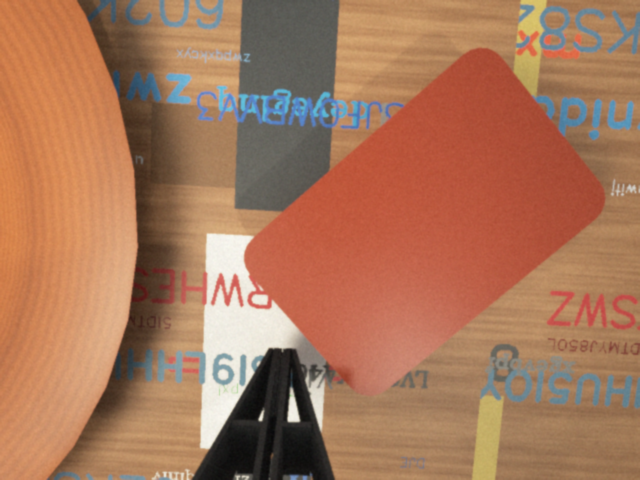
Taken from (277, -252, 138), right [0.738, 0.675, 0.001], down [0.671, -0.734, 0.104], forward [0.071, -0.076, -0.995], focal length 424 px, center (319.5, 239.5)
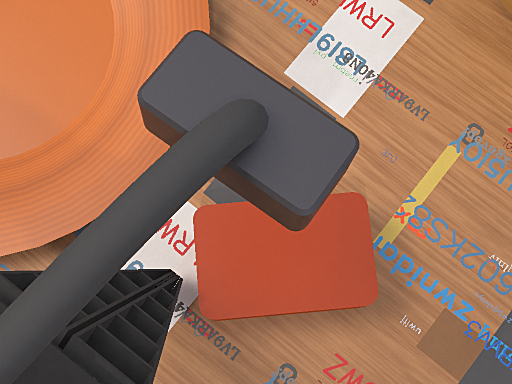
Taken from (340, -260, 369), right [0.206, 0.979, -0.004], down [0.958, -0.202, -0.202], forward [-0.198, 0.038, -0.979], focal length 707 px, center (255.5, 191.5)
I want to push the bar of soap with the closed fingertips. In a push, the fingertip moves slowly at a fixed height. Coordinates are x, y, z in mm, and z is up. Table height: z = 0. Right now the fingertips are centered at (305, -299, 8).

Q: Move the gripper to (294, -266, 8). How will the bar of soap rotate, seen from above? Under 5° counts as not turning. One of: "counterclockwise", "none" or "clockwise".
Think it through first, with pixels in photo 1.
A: The push goes from (282, 366) to (328, 267).
In photo 1, it goes mostly up.
The center of mass is at (412, 225).
The push's line passes left of the center of mass.
Pushing up, left of the center of mass, turns it clockwise.
Answer: clockwise
